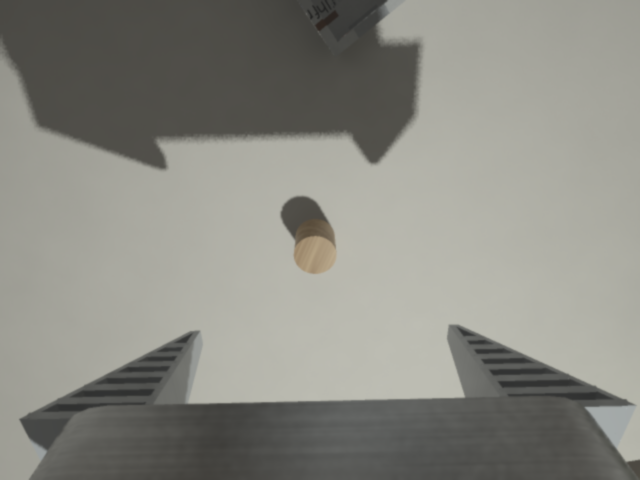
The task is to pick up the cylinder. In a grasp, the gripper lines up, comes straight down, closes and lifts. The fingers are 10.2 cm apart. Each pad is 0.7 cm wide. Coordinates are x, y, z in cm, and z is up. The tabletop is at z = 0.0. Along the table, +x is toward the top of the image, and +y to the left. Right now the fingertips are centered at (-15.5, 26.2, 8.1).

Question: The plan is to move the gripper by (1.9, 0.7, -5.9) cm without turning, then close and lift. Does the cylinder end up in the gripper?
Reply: No.

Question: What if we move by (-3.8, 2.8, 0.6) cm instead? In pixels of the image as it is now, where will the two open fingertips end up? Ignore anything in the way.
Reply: (145, 414) and (375, 409)

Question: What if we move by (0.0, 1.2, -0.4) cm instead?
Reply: (176, 331) and (417, 325)

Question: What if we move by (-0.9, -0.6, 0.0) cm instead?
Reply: (218, 353) and (458, 348)

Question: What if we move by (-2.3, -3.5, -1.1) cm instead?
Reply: (289, 360) and (508, 355)

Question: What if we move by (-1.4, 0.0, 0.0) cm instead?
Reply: (206, 363) and (443, 357)

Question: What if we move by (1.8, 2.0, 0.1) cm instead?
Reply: (143, 303) and (403, 297)

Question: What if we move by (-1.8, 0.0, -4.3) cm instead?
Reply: (227, 310) and (419, 306)

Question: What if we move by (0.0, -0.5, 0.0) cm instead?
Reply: (214, 337) and (460, 331)
